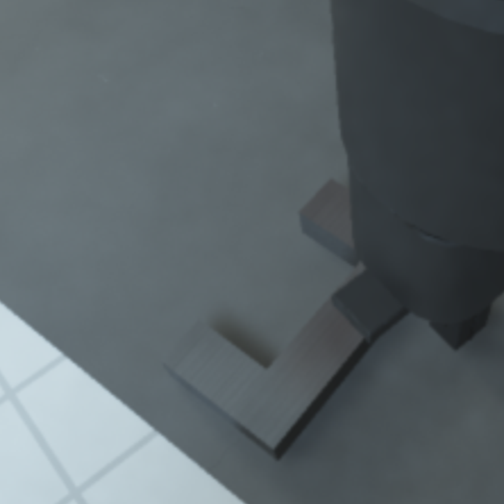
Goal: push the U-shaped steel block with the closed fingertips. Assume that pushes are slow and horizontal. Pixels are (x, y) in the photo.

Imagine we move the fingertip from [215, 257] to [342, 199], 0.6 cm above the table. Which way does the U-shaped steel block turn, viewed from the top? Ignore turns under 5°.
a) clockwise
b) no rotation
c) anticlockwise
a
